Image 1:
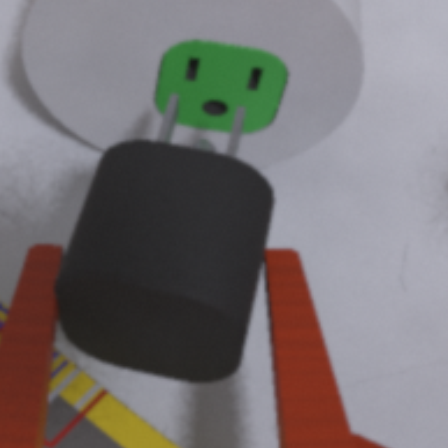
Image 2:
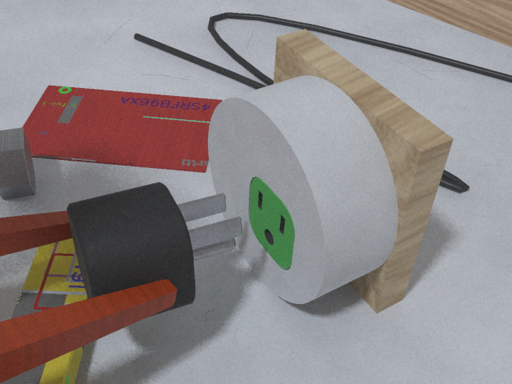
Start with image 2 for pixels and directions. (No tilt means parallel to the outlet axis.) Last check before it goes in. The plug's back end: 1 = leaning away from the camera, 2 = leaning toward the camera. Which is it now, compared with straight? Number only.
1

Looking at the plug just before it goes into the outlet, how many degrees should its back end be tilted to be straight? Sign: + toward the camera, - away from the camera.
+4°

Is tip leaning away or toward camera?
toward

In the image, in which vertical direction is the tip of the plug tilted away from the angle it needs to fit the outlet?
Down

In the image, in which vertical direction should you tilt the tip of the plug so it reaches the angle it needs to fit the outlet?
Up

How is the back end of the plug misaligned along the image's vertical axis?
Tilted up

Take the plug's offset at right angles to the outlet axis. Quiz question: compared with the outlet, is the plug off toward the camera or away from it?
Toward it

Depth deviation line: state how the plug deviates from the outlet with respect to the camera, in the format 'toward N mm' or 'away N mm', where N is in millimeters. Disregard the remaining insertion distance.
toward 0.9 mm

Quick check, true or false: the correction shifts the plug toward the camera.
False

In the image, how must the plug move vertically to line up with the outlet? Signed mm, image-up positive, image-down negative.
-3.6 mm
